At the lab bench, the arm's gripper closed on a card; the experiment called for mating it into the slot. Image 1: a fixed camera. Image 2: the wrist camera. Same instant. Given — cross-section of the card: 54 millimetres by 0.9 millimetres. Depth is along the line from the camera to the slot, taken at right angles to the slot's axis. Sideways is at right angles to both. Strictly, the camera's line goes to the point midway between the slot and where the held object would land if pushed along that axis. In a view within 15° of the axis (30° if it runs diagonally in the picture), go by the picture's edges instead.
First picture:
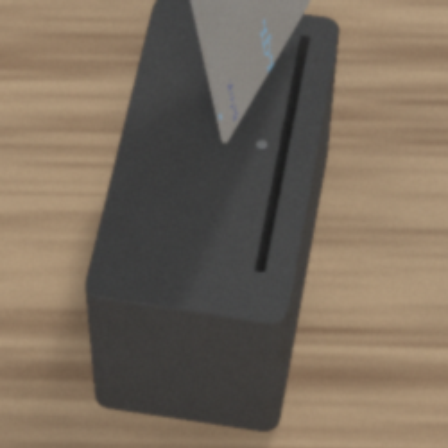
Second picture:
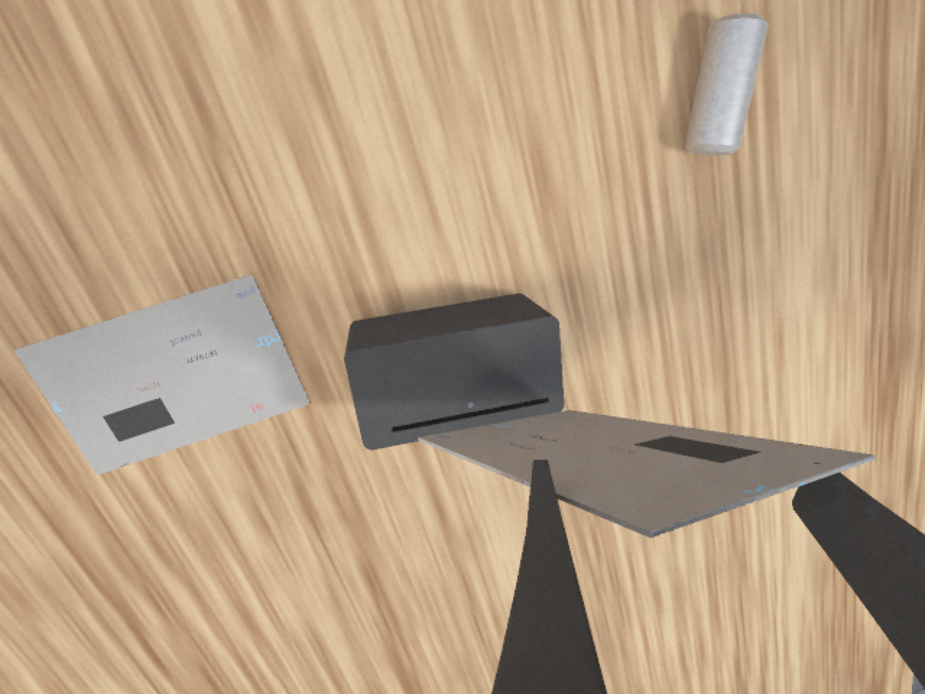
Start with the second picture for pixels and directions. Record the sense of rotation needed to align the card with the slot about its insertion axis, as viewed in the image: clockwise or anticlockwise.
anticlockwise
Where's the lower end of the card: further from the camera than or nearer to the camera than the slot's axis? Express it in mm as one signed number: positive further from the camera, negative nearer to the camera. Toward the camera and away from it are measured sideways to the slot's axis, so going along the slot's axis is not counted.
-1.4
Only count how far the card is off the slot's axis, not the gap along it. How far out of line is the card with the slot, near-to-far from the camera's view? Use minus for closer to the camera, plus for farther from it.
-1.4 mm
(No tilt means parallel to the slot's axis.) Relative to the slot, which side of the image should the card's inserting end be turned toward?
Right
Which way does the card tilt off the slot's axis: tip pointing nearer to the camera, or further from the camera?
further
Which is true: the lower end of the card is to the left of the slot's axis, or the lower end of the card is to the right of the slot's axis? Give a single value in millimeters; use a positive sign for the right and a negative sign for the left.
+6.9
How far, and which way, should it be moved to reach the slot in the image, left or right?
6.9 mm left
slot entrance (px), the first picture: (283, 149)
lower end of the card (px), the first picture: (273, 61)
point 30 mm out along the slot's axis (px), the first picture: (290, 37)
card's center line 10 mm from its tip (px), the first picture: (263, 10)
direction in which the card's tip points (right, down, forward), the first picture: [0.21, 0.75, 0.62]
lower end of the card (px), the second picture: (499, 424)
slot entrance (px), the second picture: (471, 414)
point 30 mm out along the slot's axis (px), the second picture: (491, 460)
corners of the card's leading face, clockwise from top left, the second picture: (422, 436), (566, 410), (566, 413), (422, 439)
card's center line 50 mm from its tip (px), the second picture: (614, 451)
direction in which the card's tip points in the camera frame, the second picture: [-0.43, 0.00, 0.90]
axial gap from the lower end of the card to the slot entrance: 16.2 mm
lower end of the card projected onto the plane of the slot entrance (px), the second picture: (488, 402)
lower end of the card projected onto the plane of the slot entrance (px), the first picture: (270, 120)
